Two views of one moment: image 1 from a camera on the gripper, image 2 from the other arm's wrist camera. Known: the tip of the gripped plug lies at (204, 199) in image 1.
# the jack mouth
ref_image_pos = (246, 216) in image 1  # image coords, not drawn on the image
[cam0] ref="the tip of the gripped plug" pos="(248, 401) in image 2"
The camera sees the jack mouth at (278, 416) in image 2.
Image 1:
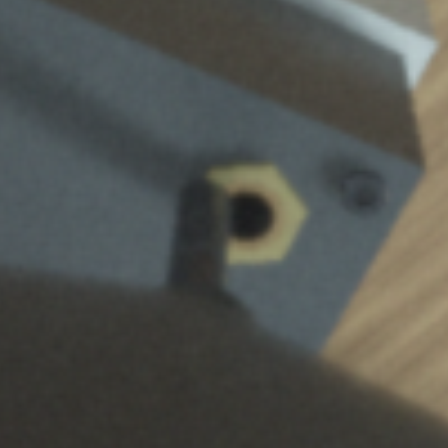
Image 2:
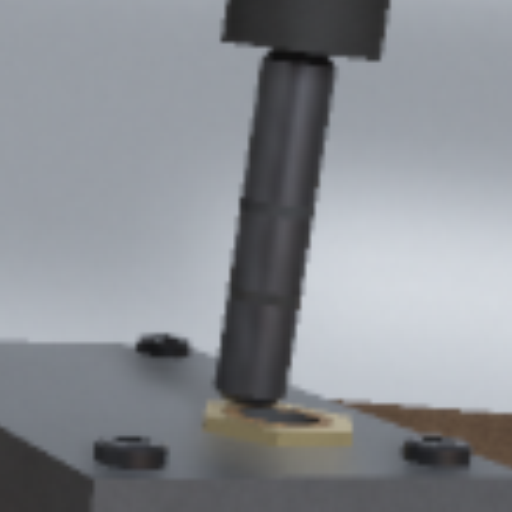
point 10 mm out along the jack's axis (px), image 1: (241, 258)
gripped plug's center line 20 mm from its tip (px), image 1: (196, 287)
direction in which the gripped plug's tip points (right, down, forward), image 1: [-0.04, -0.50, 0.86]
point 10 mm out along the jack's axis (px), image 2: (292, 299)
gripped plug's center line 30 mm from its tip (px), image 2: (300, 51)
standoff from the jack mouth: 0.2 mm
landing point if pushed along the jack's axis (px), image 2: (248, 404)
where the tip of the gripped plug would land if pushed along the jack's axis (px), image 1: (204, 198)

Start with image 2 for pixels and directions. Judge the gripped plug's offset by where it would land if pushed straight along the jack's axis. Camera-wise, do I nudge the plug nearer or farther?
nearer

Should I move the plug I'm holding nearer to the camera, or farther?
I should move it nearer.

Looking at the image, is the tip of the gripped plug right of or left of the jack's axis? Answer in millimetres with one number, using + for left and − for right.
2.7

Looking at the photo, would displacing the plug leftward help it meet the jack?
No

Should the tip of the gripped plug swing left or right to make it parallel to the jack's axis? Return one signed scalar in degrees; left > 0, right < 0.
-2

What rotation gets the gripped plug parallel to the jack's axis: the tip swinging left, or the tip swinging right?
right
